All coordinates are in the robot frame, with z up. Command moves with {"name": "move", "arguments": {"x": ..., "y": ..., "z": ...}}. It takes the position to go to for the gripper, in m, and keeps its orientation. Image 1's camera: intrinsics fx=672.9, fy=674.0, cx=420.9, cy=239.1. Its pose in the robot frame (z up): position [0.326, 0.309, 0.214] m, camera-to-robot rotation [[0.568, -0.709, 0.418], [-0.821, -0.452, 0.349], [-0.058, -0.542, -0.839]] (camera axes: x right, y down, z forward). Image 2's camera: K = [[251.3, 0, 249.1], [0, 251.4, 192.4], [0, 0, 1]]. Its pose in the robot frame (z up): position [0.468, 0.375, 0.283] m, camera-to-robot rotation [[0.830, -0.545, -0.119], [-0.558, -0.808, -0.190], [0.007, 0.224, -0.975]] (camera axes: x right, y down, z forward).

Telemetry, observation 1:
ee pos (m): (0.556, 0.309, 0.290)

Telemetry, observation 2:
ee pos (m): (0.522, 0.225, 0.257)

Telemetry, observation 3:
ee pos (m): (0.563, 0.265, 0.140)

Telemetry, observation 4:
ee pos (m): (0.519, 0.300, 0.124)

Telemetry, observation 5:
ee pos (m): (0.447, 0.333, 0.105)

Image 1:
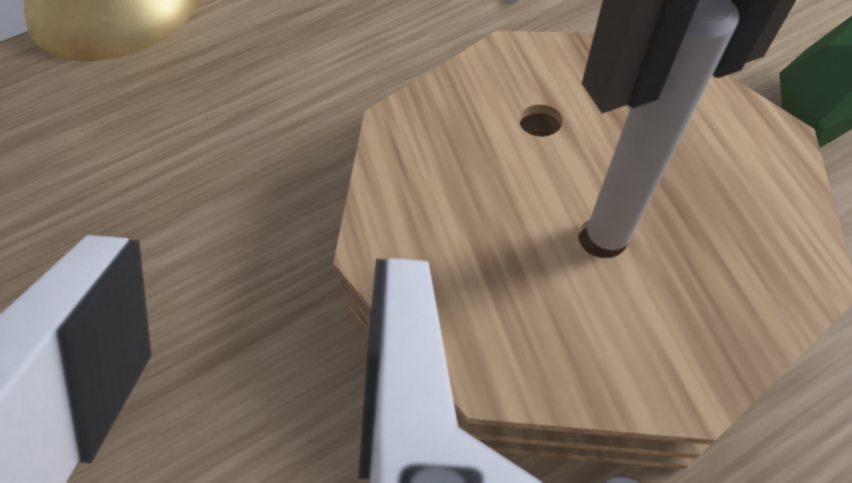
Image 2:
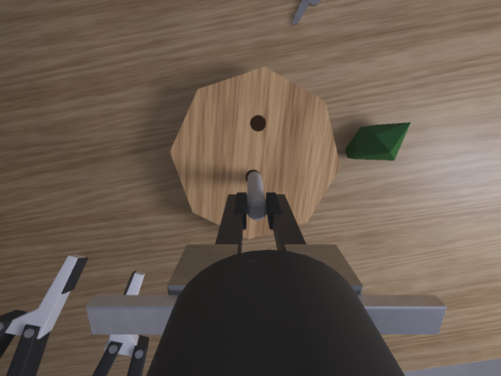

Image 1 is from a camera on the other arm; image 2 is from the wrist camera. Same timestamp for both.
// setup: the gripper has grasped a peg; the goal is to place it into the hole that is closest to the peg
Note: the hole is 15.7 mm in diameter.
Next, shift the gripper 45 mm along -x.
{"name": "move", "arguments": {"x": 0.402, "y": 0.333, "z": 0.105}}
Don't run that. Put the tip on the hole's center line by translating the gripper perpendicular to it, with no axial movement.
{"name": "move", "arguments": {"x": 0.446, "y": 0.334, "z": 0.105}}
